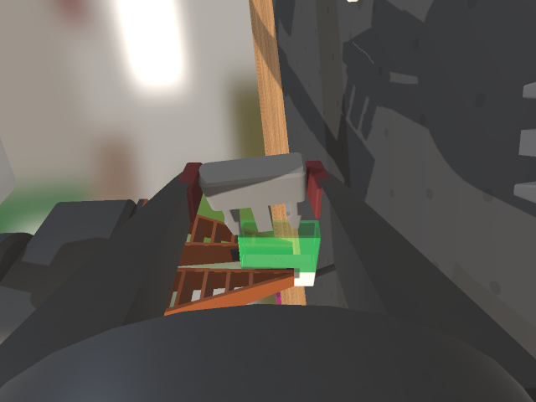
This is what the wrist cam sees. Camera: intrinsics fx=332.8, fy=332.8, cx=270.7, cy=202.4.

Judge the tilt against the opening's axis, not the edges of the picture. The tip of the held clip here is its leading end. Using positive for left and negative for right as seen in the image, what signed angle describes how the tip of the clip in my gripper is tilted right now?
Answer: -6°
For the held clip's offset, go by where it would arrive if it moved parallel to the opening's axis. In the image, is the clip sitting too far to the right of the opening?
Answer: No
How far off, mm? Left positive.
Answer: 6.3 mm
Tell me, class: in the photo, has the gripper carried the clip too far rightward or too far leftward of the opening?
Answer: It has carried it too far leftward.
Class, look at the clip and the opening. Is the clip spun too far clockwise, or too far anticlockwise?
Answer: anticlockwise
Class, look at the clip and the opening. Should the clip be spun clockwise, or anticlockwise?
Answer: clockwise
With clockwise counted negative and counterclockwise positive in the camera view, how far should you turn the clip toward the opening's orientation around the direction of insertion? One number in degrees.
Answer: -4°
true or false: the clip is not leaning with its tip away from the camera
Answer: false
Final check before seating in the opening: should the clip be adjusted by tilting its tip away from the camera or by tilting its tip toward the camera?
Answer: It should be adjusted by tilting its tip 17° toward the camera.
